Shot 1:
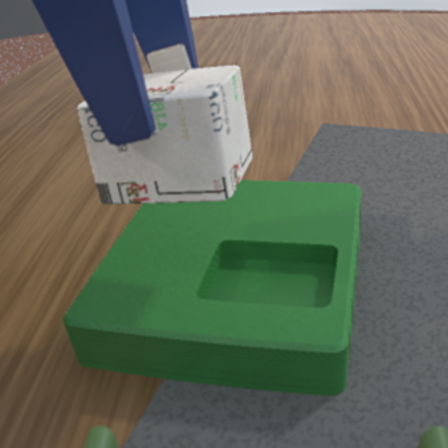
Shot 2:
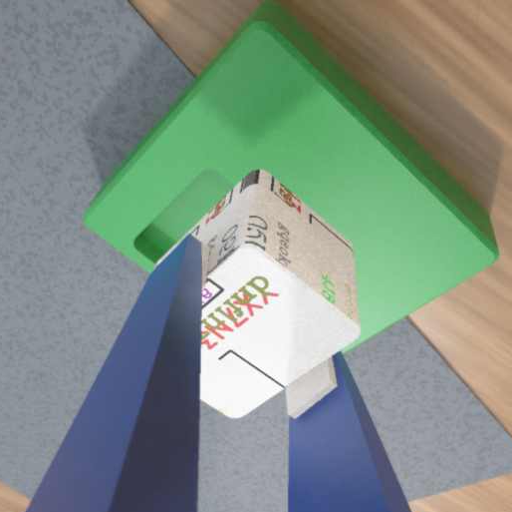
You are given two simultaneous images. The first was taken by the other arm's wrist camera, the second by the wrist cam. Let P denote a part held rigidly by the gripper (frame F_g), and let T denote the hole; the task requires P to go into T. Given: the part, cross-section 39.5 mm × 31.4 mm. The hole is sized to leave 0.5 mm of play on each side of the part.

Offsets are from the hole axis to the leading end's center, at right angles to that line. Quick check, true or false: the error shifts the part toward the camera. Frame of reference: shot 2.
True
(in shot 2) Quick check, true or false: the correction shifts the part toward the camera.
False
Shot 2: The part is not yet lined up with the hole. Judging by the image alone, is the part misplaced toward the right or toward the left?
Toward the right
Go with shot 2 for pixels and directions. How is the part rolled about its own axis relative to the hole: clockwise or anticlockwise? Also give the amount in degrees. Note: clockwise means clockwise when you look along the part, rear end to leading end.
0°
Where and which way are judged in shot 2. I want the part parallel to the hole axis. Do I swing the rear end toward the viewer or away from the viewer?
Away
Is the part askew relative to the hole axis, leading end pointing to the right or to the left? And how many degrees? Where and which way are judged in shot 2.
Left, 4°
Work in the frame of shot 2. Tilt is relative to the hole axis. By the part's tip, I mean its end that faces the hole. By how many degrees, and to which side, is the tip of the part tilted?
4° to the left
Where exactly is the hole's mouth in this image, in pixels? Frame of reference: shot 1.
(270, 270)
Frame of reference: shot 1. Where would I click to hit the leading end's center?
(178, 179)
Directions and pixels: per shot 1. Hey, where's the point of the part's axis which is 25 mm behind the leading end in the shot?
(162, 98)
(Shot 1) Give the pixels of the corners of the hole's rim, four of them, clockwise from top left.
(220, 239), (339, 245), (330, 308), (193, 298)
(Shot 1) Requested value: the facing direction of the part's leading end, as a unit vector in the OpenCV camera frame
[0.12, 0.88, 0.46]
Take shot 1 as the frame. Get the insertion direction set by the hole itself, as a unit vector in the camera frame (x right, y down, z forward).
[0.06, 0.86, 0.51]
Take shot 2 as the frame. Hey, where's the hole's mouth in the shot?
(208, 240)
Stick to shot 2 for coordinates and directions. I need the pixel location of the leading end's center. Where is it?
(251, 257)
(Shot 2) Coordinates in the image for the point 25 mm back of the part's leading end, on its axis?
(242, 328)
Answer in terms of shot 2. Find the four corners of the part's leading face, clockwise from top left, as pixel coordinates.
(154, 267), (258, 166), (355, 247), (246, 332)
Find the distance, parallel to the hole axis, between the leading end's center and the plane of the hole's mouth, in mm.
30.5 mm
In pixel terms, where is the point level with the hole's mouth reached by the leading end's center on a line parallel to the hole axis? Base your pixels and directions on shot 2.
(268, 191)
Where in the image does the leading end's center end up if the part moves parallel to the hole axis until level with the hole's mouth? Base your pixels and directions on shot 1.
(191, 263)
